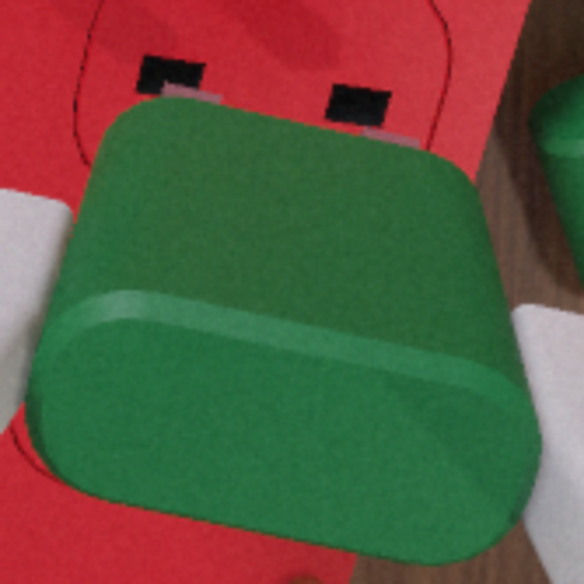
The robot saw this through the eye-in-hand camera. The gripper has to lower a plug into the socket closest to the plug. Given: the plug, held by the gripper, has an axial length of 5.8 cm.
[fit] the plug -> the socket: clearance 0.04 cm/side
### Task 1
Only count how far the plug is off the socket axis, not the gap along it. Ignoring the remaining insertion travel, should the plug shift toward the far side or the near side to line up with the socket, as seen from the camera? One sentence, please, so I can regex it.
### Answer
It should shift toward the near side.

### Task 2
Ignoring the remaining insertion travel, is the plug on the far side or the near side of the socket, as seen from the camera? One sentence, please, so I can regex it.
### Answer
It is on the far side.

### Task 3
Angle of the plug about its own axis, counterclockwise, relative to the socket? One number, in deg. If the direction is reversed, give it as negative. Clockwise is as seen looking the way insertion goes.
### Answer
0

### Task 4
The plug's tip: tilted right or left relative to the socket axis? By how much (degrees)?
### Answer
7° right

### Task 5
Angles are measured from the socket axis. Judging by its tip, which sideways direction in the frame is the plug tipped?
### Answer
Right

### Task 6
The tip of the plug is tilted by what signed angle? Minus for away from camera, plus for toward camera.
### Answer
-8°

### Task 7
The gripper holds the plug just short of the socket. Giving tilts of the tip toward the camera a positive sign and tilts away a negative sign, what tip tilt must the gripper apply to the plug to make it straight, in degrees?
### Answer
+8°
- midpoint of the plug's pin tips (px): (288, 125)
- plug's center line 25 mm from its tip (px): (286, 232)
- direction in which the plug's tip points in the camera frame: [0.01, -0.25, 0.97]
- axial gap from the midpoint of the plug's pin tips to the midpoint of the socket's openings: 7.1 mm
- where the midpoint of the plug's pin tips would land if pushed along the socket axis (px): (278, 95)
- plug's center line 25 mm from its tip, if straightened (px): (329, 253)
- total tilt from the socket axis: 11°
